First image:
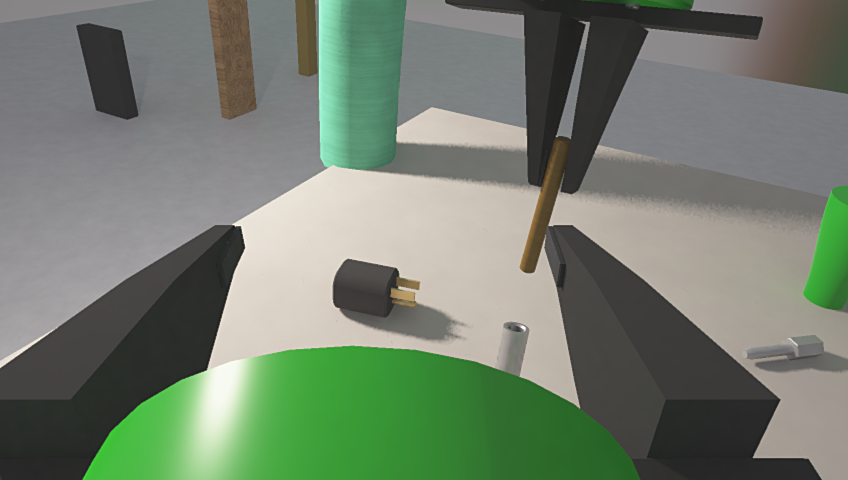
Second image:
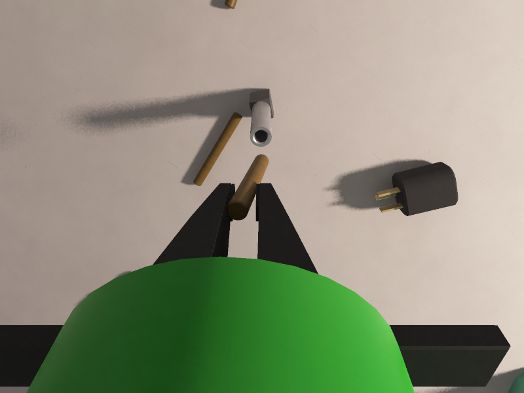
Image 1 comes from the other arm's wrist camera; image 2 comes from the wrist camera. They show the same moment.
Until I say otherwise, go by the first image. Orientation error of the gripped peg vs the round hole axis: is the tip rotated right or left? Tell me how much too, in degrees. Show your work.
Tip at (527, 269)
50 mm back along its center line: (555, 170)
If it were straight, that would be at (549, 160)
The difference has a component of 7.3 px right
At about 2.44 px/mm, that's 7.3 / 2.44 = 3.0 mm
Its tail end leans asin(3.0 / 50) = 3° that way, so its tip points left
Answer: 3° left
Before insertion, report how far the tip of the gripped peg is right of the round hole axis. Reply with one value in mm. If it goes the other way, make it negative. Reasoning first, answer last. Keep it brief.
Tip at (527, 269), round hole at (516, 327)
Gap along the axis ≈ 29.0 mm
Pushed straight in, it lands at (515, 327)
Its miss has a component of 1.4 px left
Scale that way ≈ 2.18 px/mm
Offset = 1.4 / 2.18 = 0.6 mm
Answer: -0.6
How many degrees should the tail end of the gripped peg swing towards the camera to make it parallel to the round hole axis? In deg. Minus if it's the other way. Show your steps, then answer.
If it were straight, the gripped peg would be seen about 72° from end-on
It's seen about 57° from end-on
Its tail end leans 72 - 57 = 15° towards the camera, so its tip points away from the camera
Answer: -15
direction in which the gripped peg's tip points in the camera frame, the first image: [-0.14, 0.84, 0.53]
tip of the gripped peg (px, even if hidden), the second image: (261, 161)
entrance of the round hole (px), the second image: (260, 136)
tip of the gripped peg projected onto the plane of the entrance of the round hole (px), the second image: (262, 136)
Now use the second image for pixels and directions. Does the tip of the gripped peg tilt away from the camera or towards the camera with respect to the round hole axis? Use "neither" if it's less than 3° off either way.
away
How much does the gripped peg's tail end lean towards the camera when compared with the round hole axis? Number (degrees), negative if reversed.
13
